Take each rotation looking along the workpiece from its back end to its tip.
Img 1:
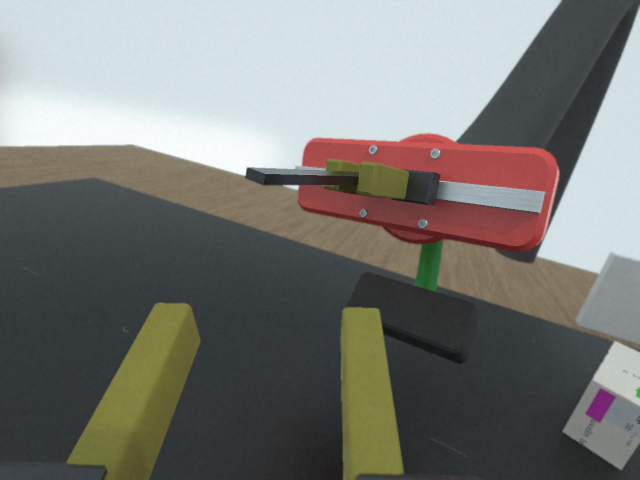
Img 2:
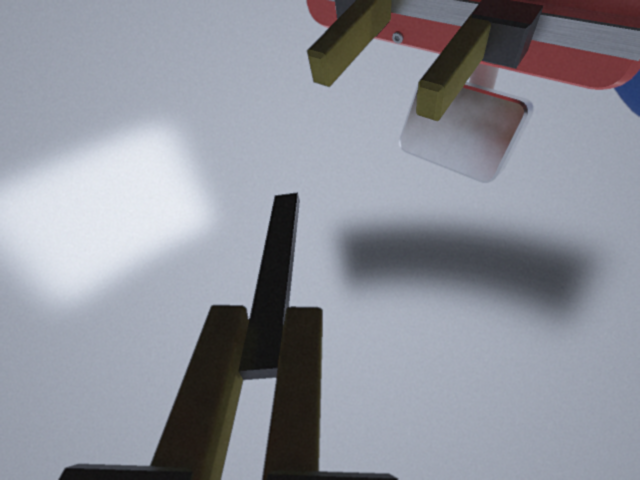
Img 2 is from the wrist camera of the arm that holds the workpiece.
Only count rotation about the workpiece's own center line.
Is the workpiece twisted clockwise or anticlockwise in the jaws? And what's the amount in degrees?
Anticlockwise, 9 deg
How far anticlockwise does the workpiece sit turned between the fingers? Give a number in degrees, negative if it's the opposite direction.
9
